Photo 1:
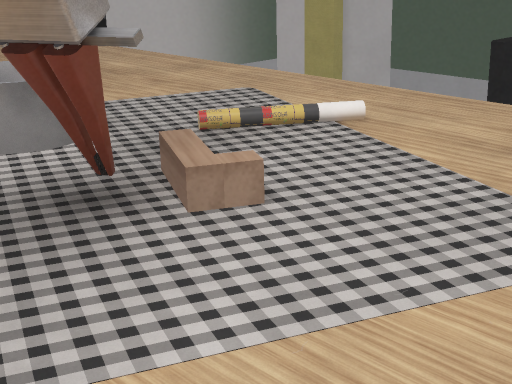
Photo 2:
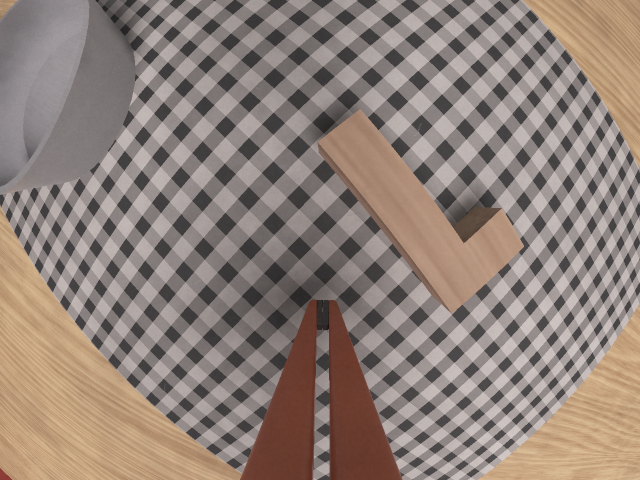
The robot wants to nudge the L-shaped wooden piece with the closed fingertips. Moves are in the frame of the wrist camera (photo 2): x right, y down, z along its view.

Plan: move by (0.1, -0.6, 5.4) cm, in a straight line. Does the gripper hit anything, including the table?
Yes.

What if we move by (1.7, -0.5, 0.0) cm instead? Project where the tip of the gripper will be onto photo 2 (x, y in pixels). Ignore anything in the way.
(361, 291)

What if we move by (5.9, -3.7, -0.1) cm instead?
(453, 218)
